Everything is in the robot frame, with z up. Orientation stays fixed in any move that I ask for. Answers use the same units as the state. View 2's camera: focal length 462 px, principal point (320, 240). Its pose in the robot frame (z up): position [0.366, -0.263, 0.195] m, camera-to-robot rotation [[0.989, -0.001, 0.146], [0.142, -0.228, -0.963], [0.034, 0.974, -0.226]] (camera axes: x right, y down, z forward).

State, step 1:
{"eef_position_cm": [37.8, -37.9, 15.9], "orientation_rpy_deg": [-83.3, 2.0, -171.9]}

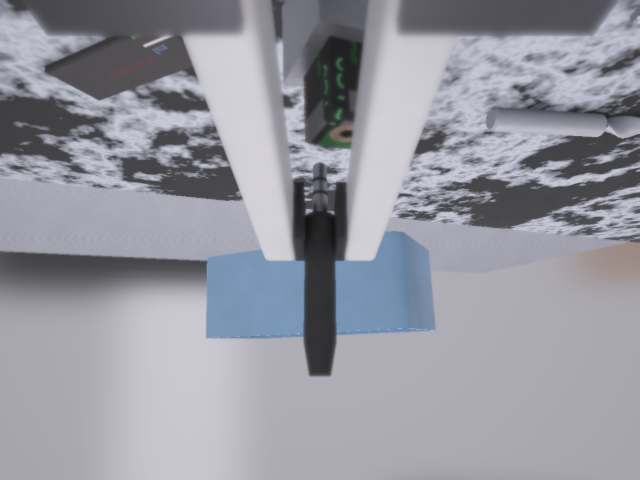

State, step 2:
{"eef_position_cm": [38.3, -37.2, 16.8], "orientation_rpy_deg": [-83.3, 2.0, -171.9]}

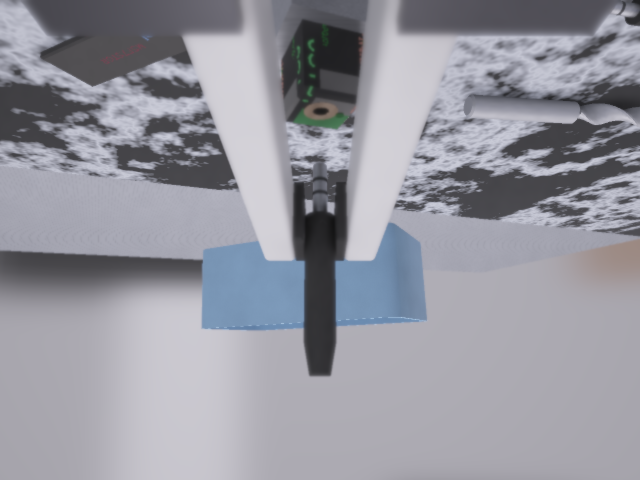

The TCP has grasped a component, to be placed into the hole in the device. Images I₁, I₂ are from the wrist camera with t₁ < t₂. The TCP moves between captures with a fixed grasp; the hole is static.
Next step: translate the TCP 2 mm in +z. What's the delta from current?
[0.0, 0.0, 0.2]

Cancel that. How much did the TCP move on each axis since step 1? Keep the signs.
[0.5, 0.7, 0.9]

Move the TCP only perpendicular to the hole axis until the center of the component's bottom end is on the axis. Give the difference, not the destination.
[-0.1, 1.0, 0.0]
